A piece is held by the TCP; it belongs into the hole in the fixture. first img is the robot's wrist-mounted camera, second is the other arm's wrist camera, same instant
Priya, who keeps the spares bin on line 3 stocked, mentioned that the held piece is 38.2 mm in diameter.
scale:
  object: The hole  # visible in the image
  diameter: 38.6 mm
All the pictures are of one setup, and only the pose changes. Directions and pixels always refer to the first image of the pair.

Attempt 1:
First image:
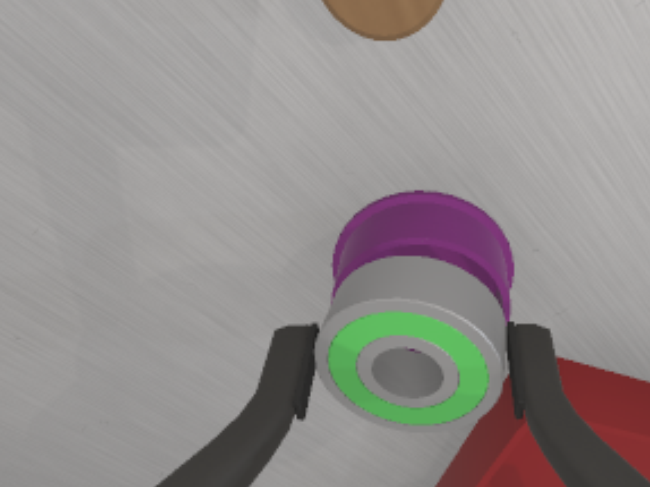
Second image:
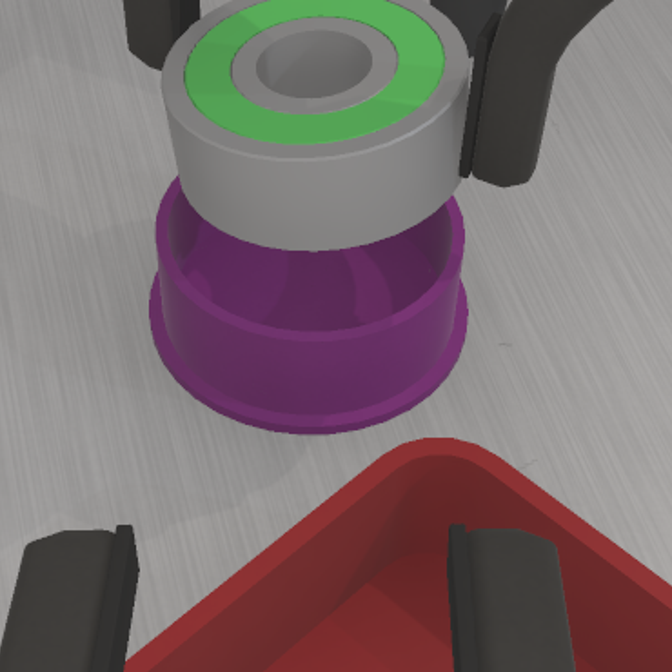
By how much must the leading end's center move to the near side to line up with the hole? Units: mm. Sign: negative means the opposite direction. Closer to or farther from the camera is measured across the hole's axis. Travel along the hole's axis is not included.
-3.8
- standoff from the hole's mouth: 9.4 mm

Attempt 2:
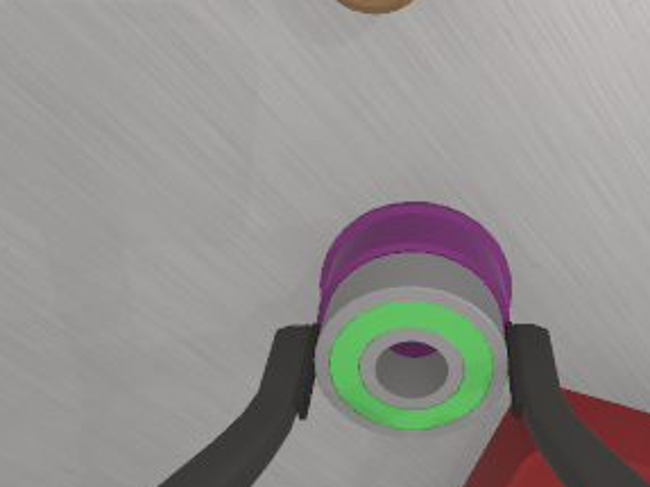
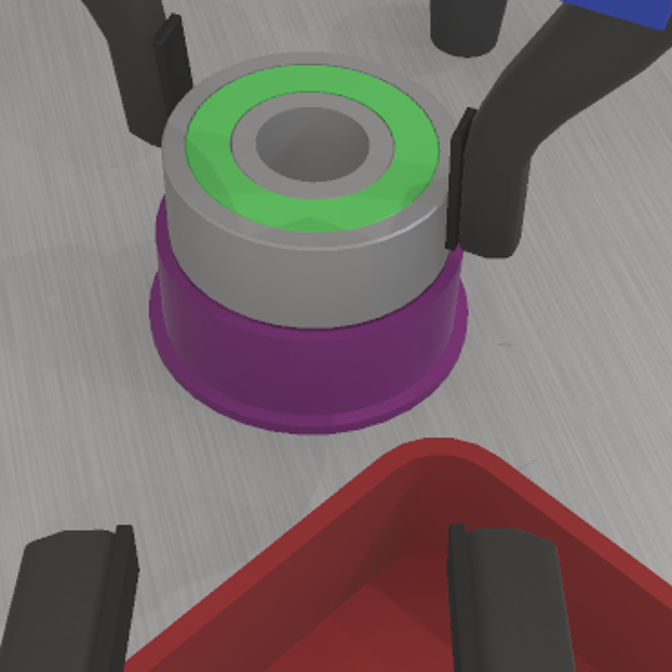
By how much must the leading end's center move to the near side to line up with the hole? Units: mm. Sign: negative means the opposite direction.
0.0
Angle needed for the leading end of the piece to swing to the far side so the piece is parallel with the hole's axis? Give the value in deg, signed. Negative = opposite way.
0
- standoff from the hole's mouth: 0.5 mm

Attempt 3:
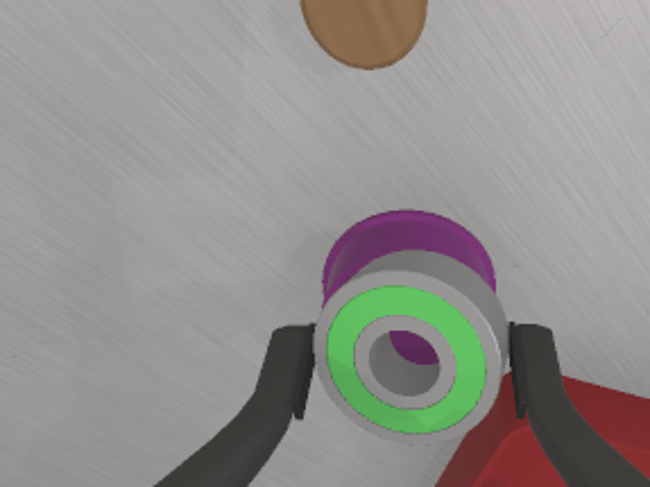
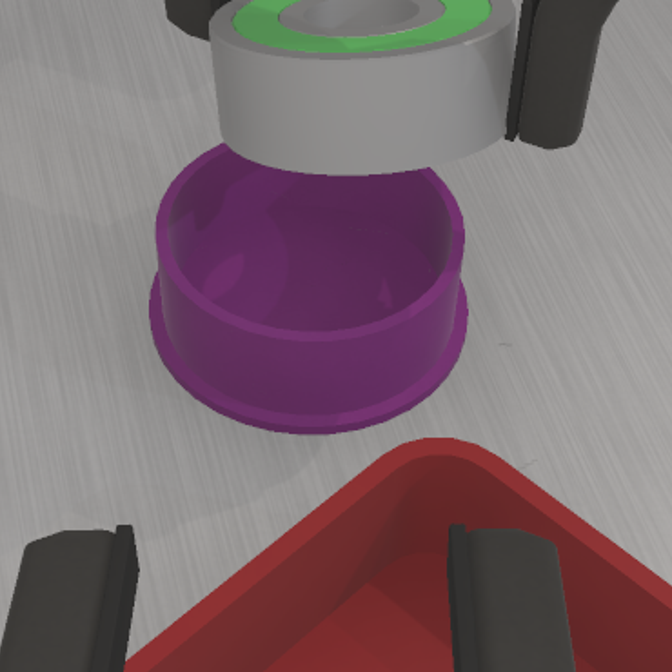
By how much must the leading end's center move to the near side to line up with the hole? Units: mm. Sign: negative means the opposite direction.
-8.6
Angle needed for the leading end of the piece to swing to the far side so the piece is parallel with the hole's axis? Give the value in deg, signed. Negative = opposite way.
-15
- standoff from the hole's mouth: 13.4 mm

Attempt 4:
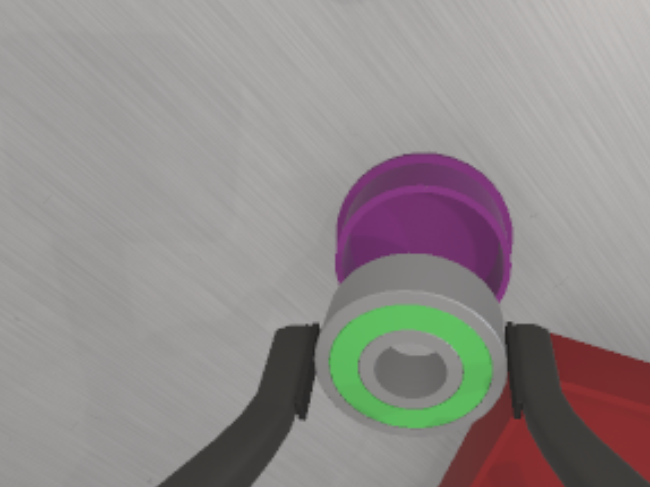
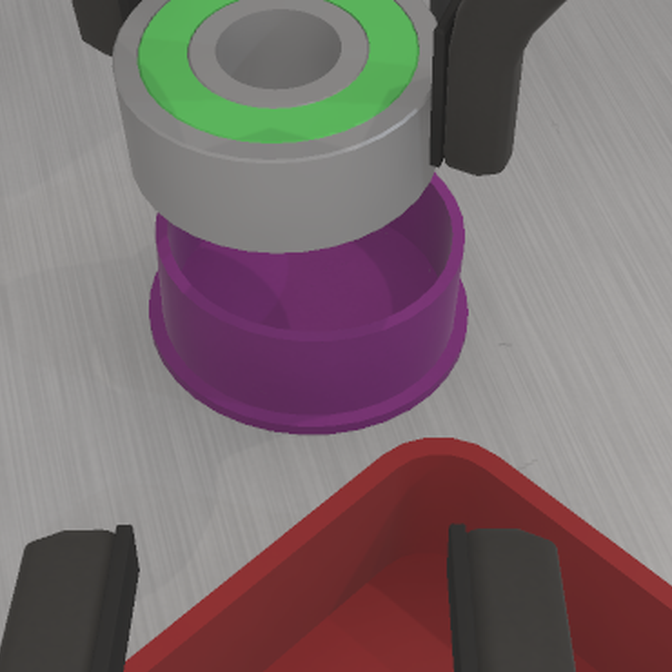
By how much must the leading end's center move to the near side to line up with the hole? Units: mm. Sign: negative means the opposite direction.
5.3
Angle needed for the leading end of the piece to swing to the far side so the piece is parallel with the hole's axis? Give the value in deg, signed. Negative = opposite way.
2
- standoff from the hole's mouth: 17.7 mm
